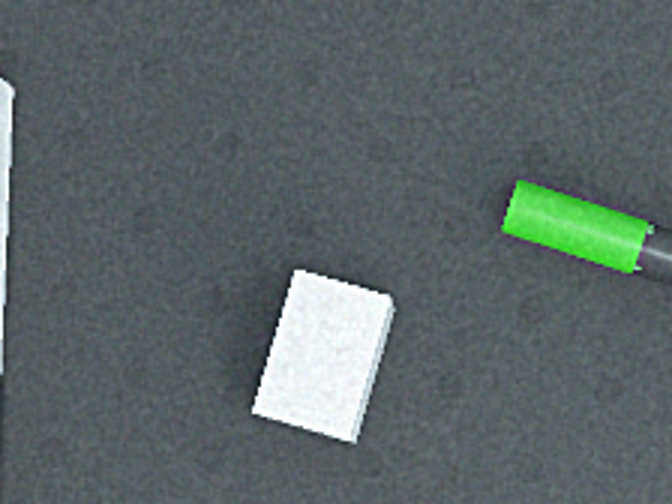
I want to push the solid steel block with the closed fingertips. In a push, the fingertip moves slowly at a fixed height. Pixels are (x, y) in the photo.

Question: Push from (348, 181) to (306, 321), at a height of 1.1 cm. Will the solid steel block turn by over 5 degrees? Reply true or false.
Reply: true
